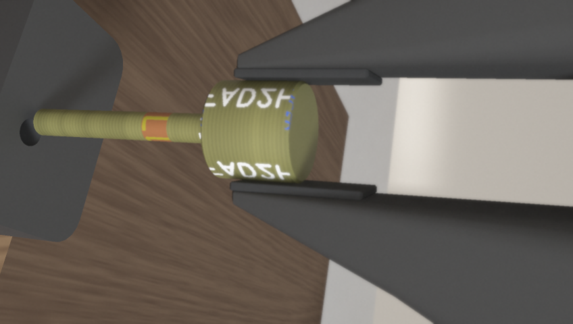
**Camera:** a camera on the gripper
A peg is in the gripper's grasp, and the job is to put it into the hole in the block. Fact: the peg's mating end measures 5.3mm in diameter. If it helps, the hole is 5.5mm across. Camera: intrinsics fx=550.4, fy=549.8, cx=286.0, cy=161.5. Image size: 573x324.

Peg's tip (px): (42, 122)
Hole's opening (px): (30, 132)
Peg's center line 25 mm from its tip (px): (150, 126)
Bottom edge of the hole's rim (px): (30, 146)
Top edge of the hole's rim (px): (31, 118)
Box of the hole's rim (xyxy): [19, 118, 41, 146]
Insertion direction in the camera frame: [-0.94, -0.06, 0.33]
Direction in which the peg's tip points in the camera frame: [-0.94, -0.06, 0.33]
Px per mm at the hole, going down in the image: 5.1
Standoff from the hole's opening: 1.1 mm
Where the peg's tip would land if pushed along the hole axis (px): (37, 121)

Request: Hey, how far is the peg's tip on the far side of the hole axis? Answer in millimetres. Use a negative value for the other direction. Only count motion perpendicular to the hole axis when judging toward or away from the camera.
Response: 1.8

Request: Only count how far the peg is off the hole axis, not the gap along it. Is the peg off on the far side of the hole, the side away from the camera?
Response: Yes

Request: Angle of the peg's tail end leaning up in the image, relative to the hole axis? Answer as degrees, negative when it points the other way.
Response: 0
